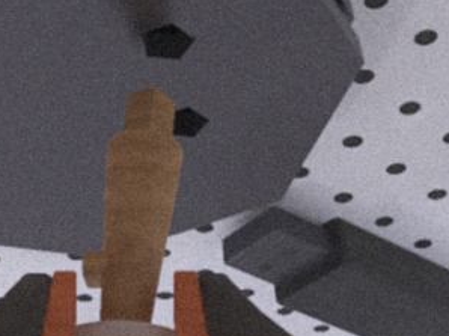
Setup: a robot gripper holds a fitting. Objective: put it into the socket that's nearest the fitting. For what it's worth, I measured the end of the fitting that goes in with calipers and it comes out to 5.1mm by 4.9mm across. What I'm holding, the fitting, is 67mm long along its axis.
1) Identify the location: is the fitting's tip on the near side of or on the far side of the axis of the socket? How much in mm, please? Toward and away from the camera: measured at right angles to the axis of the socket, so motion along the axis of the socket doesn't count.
3.6 mm to the far side

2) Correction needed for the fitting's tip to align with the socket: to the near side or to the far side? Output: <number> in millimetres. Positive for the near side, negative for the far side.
3.6

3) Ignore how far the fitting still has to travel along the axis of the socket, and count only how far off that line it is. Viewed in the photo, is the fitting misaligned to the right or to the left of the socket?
Left

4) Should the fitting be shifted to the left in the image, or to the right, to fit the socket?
It should be shifted to the right.

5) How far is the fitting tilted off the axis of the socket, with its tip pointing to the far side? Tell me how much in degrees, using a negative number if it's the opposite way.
1.5

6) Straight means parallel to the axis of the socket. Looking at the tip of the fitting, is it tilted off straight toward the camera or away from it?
Away

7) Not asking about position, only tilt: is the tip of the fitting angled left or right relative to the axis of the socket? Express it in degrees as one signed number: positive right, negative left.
6.0
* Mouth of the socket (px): [167, 42]
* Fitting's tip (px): [150, 102]
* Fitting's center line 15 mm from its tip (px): [137, 218]
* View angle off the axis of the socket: 47.1 degrees
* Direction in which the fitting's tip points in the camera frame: [0.11, -0.70, 0.71]
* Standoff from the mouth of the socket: 5.3 mm
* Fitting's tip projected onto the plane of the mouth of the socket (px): [149, 65]
